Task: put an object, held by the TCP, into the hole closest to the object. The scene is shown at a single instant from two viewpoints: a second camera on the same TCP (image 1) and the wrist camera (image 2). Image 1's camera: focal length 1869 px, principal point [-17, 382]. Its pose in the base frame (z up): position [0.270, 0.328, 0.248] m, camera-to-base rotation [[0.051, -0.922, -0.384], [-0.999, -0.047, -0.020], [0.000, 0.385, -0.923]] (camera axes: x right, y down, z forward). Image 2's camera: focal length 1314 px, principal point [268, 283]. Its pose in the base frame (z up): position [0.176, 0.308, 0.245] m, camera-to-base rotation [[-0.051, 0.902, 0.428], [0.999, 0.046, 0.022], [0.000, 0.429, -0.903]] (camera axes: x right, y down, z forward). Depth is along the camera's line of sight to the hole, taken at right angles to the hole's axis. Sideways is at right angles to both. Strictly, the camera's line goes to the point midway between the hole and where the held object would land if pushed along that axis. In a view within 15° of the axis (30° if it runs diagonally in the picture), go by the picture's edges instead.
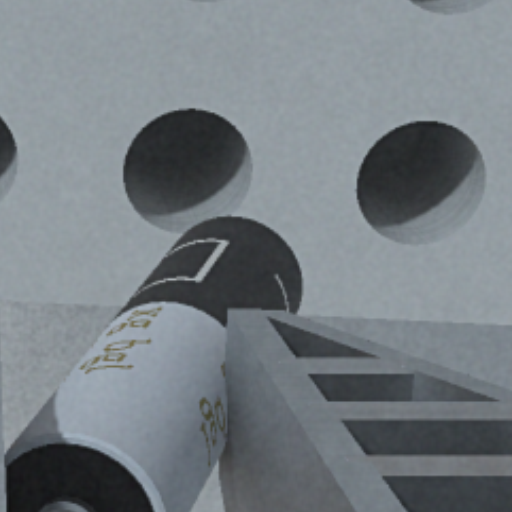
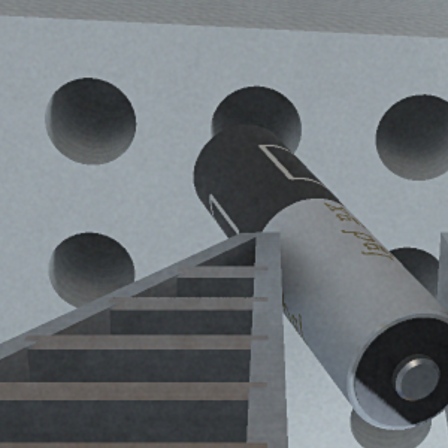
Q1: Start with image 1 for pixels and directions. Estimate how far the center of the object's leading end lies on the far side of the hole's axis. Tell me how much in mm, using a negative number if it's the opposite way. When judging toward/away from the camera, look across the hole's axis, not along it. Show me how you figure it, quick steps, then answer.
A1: Image 1: tip at [233, 282], hole at [187, 172]
Image 2: tip at [240, 170], hole at [256, 130]
Let g be the gap along the axis, d the offset away from image 1's camera, and s the offset to the right in image 1
s ≈ 0.4 mm
In image 1 it looks 8.9 mm out along the axis: 0.3 g + 0.95 d = 8.9
In image 2 it looks 4.3 mm out along the axis: 0.32 g - 0.87 d + 0.37 s = 4.3
Solving: g = 20.7 mm, d = 2.8 mm
So: 2.8
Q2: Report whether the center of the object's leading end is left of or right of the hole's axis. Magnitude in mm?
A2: 0.4 mm right
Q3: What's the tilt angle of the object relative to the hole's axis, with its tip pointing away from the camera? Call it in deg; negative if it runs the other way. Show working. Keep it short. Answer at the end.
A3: Tip at [233, 282]
30 mm back along its center line: [135, 429]
If it were straight, that would be at [295, 450]
The difference has a component of 61.4 px closer to the camera
At about 15.03 px/mm, that's 61.4 / 15.03 = 4.1 mm
Its tail end leans asin(4.1 / 30) = 8° that way, so its tip points farther from the camera
So: 8
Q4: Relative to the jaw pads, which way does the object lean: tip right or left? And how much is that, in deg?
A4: 19° right
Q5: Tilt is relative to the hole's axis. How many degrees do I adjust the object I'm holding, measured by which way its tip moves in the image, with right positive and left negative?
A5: -17°
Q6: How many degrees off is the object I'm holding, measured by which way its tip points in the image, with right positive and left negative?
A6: 17°
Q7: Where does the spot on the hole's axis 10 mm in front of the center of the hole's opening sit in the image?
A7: [200, 207]
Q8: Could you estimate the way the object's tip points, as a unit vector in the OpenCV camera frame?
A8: [0.32, -0.35, 0.88]
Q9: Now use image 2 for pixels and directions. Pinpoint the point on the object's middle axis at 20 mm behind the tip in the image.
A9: [305, 247]
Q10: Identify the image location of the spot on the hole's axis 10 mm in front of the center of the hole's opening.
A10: [255, 158]
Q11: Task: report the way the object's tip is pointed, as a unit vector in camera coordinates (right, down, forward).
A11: [-0.32, -0.43, 0.85]
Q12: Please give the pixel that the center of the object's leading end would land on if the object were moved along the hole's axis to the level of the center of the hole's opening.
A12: [243, 109]
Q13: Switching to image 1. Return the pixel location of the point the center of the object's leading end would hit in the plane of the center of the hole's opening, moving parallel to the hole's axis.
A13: [203, 200]
